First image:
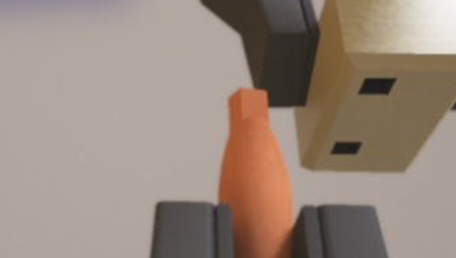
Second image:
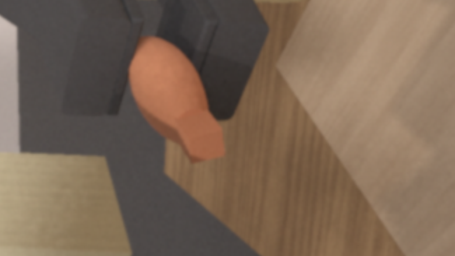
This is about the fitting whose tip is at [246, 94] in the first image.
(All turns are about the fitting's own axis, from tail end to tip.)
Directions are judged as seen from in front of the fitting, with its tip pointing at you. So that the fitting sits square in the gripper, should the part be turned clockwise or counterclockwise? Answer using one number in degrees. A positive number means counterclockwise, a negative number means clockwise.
-20
